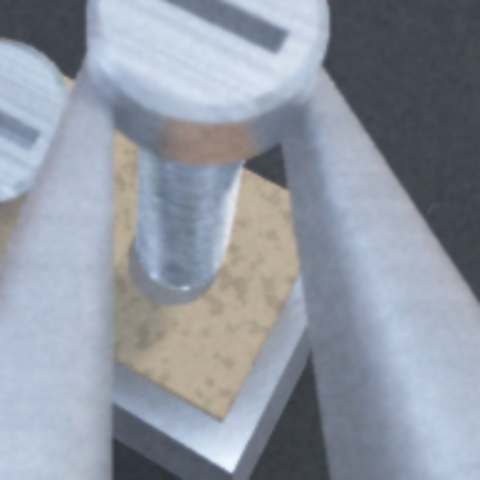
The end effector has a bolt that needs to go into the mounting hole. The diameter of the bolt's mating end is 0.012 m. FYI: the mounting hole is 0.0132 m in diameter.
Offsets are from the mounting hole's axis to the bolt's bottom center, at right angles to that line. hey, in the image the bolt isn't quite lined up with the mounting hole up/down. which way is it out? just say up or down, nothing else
down
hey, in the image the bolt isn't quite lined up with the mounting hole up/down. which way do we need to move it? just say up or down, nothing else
up
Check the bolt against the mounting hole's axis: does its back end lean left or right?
Right
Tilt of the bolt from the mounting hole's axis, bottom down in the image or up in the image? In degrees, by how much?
Down, 8°
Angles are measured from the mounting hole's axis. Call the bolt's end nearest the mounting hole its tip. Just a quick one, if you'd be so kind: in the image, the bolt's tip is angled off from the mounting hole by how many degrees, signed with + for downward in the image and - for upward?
+8°
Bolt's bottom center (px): (180, 249)
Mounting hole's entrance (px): (173, 259)
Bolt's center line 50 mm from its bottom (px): (202, 56)
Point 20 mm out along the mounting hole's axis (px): (166, 221)
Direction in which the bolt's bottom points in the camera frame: [-0.01, 0.55, 0.84]
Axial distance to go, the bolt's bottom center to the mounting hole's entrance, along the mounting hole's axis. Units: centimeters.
Unclear when looking along the axis: roughly 0.7 to 2.6 cm. A side view would help.
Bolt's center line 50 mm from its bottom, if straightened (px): (159, 122)
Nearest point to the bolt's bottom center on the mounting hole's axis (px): (170, 239)
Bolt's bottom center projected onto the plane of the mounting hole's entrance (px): (183, 268)
